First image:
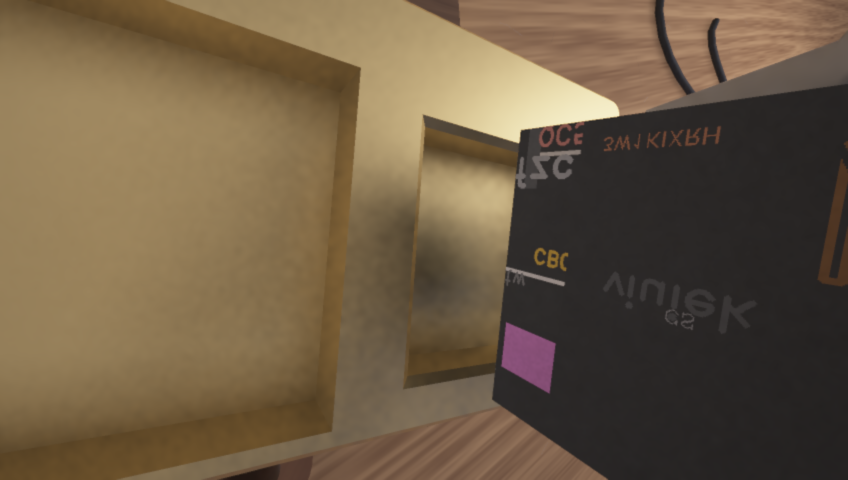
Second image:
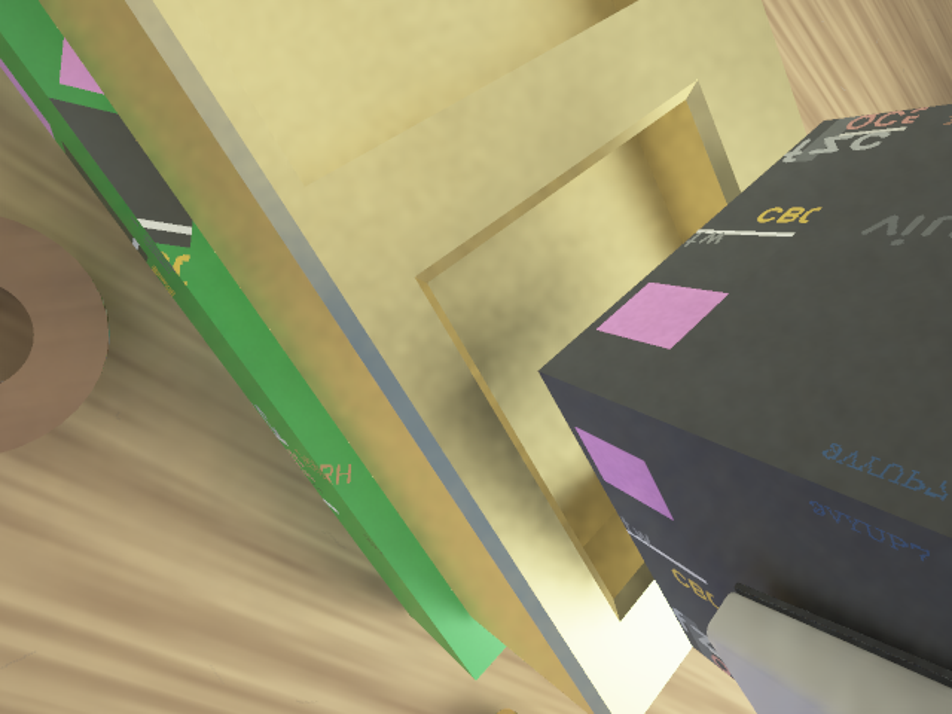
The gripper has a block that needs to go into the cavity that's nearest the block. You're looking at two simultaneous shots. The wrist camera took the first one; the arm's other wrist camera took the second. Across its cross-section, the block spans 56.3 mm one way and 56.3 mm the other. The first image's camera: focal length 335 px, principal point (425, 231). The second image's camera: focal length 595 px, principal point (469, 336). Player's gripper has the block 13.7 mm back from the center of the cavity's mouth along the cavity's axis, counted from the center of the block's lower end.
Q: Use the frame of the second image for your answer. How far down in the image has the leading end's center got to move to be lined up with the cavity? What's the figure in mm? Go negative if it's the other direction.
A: -7.3
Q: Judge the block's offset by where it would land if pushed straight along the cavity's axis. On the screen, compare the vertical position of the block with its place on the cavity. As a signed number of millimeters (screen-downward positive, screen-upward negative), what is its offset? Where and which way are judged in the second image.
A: +7.3 mm
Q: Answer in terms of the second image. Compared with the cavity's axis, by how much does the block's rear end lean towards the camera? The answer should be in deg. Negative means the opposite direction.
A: 1
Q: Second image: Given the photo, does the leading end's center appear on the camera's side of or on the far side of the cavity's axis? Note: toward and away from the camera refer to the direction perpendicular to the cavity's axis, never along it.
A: Far side
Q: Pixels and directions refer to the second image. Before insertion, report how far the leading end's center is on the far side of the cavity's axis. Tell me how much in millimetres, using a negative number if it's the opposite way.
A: 4.9
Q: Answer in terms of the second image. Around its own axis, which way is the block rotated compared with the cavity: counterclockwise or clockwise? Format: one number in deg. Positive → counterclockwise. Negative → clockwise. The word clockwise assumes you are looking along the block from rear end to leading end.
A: 4
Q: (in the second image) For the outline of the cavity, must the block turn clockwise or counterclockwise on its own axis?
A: Clockwise
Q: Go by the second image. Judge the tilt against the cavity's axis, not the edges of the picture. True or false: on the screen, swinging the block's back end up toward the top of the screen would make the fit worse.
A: False
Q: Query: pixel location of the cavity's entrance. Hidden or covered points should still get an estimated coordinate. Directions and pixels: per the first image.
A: (512, 255)
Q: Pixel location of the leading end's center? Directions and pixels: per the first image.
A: (576, 263)
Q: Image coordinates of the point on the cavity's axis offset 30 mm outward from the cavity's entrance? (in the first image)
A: (622, 264)
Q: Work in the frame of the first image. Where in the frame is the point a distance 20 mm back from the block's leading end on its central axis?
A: (667, 281)
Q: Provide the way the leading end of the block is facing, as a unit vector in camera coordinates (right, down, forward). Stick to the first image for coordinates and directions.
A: [-0.60, -0.12, 0.79]
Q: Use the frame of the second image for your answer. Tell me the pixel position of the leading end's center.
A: (753, 395)
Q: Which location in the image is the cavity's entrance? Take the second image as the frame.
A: (660, 341)
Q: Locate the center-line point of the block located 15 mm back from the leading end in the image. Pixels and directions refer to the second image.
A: (859, 427)
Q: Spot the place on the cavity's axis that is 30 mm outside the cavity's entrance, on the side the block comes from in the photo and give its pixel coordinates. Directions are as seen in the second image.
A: (857, 347)
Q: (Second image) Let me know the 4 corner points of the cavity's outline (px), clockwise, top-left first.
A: (434, 282), (695, 95), (805, 379), (622, 604)
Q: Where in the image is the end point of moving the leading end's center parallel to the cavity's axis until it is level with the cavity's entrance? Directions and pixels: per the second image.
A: (678, 386)
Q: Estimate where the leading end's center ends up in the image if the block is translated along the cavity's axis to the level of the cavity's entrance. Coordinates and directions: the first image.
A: (534, 259)
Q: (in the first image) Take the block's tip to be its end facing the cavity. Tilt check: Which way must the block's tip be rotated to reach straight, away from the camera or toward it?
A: The tip must be rotated 7° away from the camera.
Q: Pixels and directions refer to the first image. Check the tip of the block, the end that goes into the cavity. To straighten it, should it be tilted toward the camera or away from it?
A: Away from it
